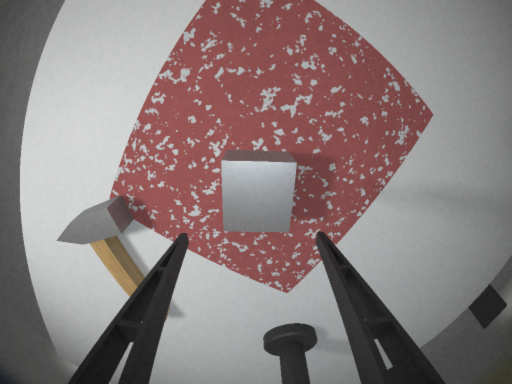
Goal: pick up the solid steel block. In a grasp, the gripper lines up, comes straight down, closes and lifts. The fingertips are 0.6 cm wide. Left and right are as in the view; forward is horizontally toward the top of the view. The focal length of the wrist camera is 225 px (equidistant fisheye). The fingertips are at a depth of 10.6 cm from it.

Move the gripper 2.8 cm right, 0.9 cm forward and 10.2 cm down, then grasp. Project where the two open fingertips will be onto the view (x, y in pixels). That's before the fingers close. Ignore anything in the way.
(247, 161) and (317, 161)

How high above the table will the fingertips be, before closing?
0.5 cm

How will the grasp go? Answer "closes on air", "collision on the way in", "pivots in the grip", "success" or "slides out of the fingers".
collision on the way in

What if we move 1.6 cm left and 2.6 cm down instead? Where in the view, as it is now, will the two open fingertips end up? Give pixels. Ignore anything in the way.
(173, 212) and (279, 212)

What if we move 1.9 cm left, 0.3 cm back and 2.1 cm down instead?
(166, 220) and (273, 220)
